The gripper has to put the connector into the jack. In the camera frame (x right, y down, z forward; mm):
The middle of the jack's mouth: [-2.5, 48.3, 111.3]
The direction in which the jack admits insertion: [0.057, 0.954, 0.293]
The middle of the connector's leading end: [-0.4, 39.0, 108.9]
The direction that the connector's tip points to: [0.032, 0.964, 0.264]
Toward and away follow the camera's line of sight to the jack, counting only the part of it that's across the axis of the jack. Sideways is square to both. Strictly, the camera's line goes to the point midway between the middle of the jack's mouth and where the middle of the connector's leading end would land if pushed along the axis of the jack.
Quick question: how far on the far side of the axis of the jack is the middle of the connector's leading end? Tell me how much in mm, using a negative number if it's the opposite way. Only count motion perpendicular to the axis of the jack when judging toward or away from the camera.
0
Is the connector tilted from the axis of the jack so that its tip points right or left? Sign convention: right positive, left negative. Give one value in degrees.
-2
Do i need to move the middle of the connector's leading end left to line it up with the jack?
yes
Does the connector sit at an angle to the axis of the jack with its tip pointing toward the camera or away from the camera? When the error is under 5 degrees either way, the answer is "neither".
neither
